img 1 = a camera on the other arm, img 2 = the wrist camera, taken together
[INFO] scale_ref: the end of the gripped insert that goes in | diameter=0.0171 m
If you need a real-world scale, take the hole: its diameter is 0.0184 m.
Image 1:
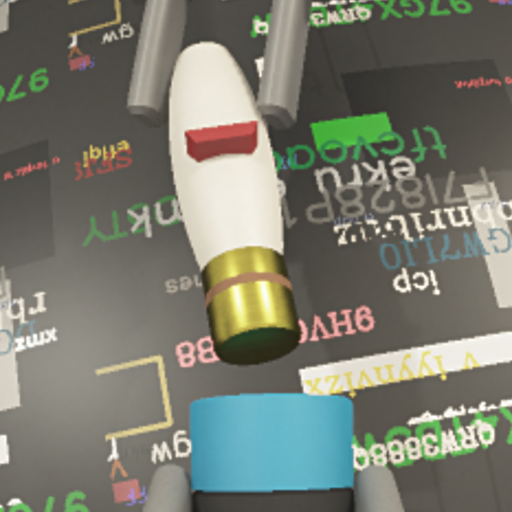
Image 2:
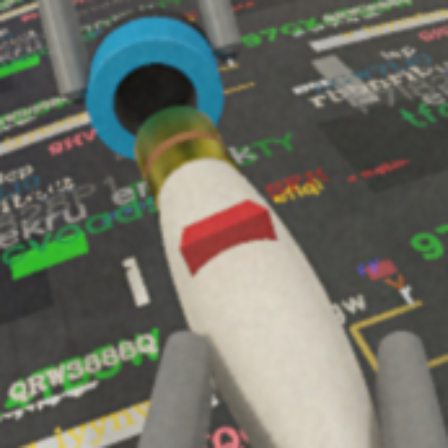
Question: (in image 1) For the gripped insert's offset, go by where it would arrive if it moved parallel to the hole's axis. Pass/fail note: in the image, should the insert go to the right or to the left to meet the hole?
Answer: To the right

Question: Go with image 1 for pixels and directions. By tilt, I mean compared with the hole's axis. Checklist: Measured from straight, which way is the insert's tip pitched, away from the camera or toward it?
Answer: The tip is pitched 15° toward the camera.

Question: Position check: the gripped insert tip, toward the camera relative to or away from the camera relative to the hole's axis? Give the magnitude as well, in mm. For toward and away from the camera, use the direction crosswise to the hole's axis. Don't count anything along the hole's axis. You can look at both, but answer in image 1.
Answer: away, 4.8 mm

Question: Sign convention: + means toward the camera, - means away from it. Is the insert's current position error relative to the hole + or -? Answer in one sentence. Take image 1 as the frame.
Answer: The error is -.

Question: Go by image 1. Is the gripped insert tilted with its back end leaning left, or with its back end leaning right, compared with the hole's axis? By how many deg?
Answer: left, 9°

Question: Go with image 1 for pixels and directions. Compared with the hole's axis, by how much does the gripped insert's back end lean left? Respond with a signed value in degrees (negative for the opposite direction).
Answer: 9
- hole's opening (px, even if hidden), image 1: [270, 401]
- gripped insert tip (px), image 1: [258, 347]
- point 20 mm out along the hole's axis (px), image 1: [269, 294]
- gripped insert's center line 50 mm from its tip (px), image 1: [220, 152]
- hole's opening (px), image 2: [155, 102]
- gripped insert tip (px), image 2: [173, 139]
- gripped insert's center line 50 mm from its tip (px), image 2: [260, 318]
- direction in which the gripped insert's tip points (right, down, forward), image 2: [-0.38, -0.75, 0.54]
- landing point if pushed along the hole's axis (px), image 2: [171, 118]
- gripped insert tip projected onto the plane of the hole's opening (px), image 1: [259, 404]
